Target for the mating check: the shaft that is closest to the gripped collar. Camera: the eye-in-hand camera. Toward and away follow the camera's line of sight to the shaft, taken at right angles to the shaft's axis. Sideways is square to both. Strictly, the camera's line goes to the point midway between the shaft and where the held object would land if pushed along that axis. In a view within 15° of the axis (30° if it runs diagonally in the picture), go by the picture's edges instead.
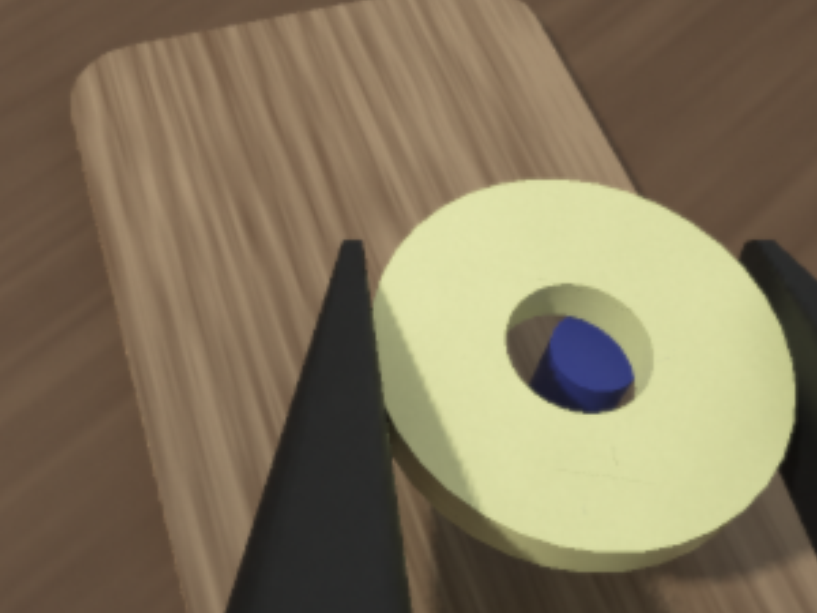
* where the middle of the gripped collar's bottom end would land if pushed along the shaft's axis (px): (561, 379)

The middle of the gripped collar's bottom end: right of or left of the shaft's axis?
left

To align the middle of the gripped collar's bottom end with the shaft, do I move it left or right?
right

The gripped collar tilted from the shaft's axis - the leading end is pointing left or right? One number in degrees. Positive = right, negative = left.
0
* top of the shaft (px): (595, 350)
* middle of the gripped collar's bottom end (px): (564, 375)
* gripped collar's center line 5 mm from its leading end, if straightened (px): (576, 352)

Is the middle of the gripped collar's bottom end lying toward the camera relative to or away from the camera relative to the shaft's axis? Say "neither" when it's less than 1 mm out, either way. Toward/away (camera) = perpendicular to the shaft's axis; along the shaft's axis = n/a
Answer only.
toward

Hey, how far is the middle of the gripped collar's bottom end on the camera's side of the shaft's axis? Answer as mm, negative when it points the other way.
5.1
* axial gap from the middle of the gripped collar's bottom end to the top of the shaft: 1.1 mm
